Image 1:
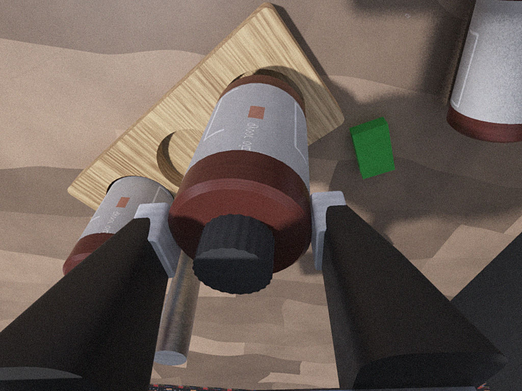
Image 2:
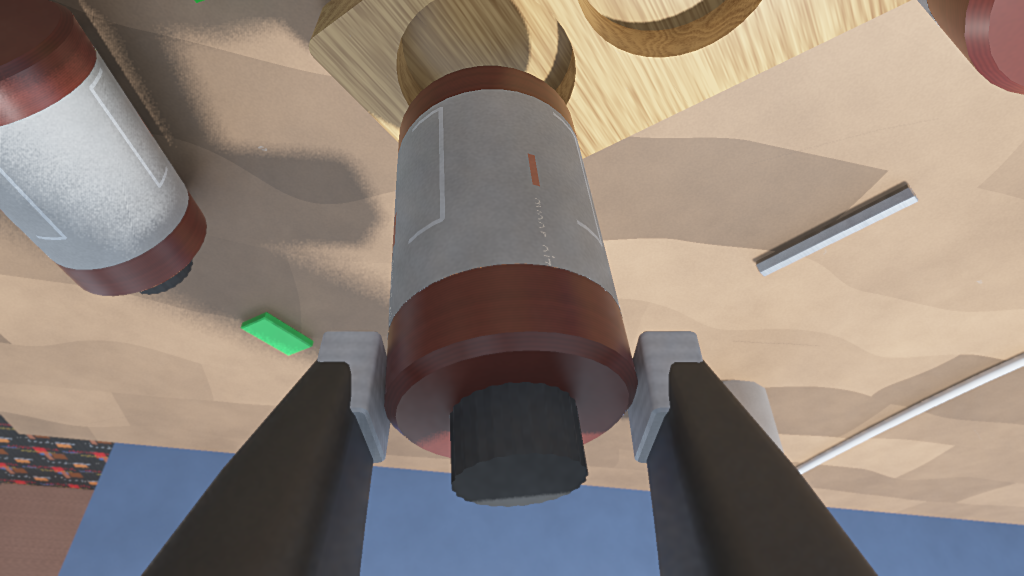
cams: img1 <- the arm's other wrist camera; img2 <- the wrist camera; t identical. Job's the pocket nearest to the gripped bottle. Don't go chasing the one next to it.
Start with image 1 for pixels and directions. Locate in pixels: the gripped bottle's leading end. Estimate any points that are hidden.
(260, 118)
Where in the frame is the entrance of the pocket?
(262, 113)
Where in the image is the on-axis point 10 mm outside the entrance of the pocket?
(262, 121)
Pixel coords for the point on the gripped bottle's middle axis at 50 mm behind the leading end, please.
(248, 183)
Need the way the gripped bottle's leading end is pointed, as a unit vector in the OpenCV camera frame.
[0.09, -0.67, 0.74]
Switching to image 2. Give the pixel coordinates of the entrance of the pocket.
(486, 76)
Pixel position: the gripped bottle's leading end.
(487, 140)
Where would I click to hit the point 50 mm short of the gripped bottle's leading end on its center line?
(501, 293)
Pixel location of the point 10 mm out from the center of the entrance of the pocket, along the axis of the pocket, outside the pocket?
(485, 99)
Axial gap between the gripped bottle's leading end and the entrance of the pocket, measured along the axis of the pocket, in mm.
18.9 mm
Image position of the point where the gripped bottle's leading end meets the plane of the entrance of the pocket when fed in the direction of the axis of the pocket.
(488, 96)
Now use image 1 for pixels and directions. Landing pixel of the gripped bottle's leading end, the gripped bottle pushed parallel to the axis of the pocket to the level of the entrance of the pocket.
(260, 102)
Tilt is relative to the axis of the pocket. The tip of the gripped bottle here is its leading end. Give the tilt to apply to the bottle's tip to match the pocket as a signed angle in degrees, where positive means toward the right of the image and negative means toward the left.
-5°
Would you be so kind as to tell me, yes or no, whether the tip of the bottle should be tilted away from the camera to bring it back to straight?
Yes
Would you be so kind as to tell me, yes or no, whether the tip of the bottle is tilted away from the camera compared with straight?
No
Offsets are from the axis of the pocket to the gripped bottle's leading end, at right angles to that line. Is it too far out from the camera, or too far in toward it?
Too far in toward the camera, 6.1 mm.
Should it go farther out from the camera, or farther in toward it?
Farther out from the camera, 6.1 mm.
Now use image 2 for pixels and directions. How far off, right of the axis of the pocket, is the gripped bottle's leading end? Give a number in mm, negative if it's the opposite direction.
0.8
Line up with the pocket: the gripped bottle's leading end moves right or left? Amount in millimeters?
Left, 0.8 mm
